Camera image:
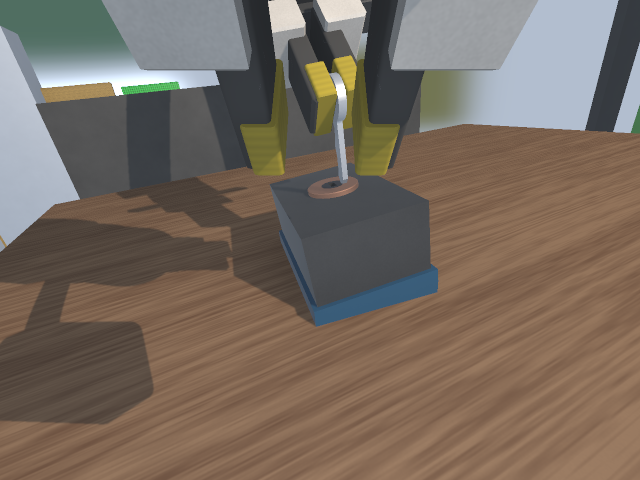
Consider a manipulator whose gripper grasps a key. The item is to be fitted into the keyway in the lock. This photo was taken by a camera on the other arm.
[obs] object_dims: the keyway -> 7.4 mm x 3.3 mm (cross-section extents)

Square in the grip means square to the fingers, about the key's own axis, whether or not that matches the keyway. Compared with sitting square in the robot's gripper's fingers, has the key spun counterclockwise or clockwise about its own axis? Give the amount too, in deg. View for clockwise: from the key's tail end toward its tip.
Unclear from this view: somewhere between 11 degrees clockwise and 24 degrees counterclockwise. A closer look or another angle would help.
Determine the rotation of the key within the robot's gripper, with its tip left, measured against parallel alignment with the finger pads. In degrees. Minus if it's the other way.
+1
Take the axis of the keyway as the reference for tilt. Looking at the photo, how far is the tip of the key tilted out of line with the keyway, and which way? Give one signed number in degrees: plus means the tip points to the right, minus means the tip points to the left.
-3°
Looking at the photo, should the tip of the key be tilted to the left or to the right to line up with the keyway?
To the right.
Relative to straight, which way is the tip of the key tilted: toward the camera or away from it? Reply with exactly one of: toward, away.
away
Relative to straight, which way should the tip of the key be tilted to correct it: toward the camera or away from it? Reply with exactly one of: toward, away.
toward
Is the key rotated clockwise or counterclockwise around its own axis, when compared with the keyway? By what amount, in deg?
Hard to tell from this view: probably between 24 degrees clockwise and 11 degrees counterclockwise. A closer look or another angle would help.
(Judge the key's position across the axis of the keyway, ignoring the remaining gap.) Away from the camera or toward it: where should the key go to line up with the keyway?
Away from it
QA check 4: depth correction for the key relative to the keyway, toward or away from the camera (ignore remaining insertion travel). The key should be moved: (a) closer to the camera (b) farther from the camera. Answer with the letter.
b
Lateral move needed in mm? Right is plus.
-6.3 mm
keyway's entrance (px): (332, 184)
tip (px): (343, 182)
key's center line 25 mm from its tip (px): (338, 133)
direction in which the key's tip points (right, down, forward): [0.14, 0.83, 0.54]
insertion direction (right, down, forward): [0.19, 0.87, 0.45]
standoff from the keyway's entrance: 4.8 mm
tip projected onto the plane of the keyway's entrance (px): (345, 191)
